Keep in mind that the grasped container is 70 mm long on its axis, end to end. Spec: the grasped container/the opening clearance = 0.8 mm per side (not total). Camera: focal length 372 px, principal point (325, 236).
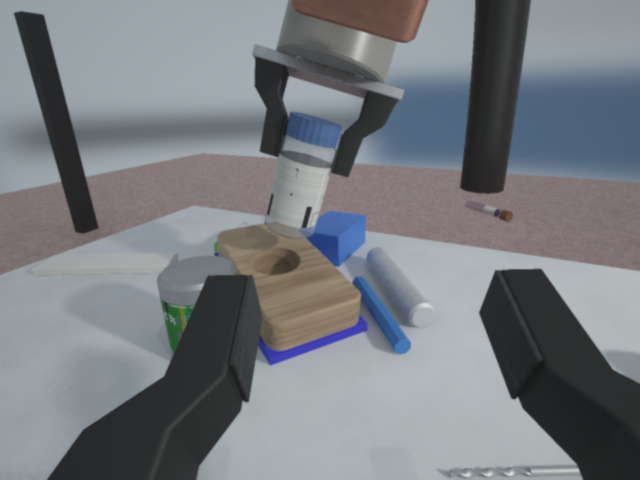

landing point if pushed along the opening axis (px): (288, 254)
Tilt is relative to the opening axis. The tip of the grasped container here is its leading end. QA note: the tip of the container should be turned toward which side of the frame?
Right
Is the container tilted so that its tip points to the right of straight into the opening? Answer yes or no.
no
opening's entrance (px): (274, 260)
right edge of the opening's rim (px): (300, 259)
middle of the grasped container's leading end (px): (288, 228)
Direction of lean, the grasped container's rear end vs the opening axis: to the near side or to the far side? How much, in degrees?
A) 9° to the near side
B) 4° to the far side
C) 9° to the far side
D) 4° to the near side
B
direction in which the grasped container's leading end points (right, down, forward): [-0.27, 0.89, 0.37]
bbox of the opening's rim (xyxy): [248, 247, 300, 274]
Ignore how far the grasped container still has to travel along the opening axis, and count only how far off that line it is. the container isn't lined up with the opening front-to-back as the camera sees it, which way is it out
back, away from the camera
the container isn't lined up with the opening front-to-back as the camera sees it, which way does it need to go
forward, toward the camera
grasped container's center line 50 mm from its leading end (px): (307, 153)
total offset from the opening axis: 11.1 mm
